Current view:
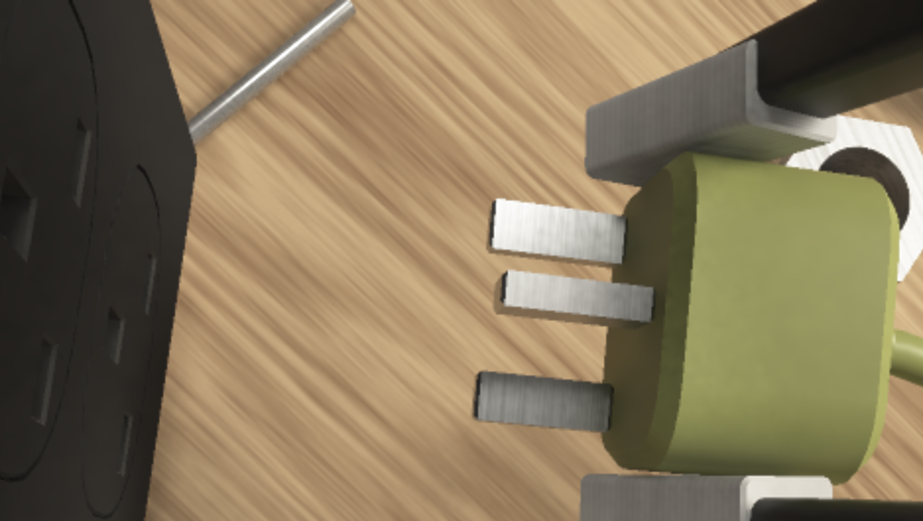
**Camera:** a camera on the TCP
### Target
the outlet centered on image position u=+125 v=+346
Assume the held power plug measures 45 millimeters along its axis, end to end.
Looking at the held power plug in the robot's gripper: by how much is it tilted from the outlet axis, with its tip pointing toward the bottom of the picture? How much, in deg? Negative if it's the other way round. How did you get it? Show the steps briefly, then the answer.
Tip at (490, 300)
30 mm back along its center line: (726, 328)
If it were straight, that would be at (725, 336)
The difference has a component of 8.2 px toward the top of the picture
At about 7.98 px/mm, that's 8.2 / 7.98 = 1.0 mm
Its tail end leans asin(1.0 / 30) = 2° that way, so its tip points toward the bottom of the picture
=> +2

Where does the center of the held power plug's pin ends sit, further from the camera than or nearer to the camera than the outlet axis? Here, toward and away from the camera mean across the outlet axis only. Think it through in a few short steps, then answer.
Tip at (490, 300), outlet at (125, 346)
Gap along the axis ≈ 43.1 mm
Pushed straight in, it lands at (116, 244)
Its miss has a component of 19.7 px nearer to the camera
Scale that way ≈ 1.68 px/mm
Offset = 19.7 / 1.68 = 11.7 mm
=> Nearer

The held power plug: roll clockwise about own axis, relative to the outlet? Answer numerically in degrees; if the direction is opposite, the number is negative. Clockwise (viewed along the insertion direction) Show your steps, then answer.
Across its tip, its midline runs from (479, 416) to (500, 185)
Matched to the outlet, that would run from (481, 415) to (498, 188)
So it's rolled about 6° anticlockwise
=> -6

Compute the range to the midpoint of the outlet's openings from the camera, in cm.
16.6 cm

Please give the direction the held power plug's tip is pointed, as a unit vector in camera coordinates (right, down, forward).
[-0.97, -0.09, -0.21]

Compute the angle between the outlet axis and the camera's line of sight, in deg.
80°

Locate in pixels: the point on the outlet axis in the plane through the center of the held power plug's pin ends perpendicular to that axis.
(469, 393)
